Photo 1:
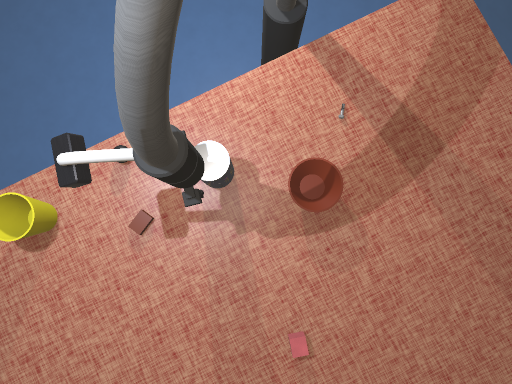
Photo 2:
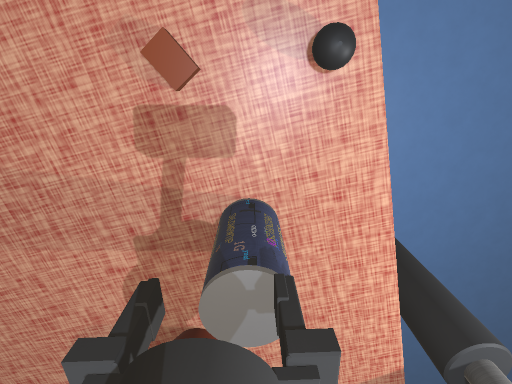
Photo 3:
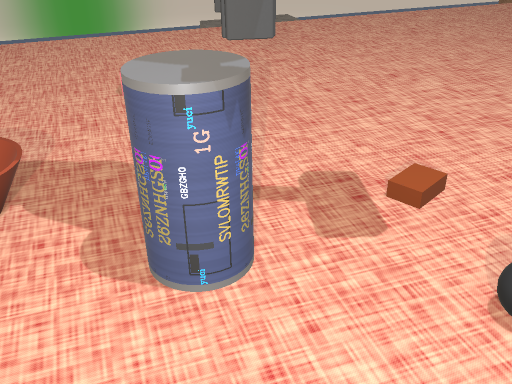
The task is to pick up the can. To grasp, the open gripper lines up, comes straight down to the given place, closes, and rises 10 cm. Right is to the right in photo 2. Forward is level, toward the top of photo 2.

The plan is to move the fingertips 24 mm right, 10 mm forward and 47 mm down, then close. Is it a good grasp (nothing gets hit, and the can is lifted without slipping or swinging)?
No
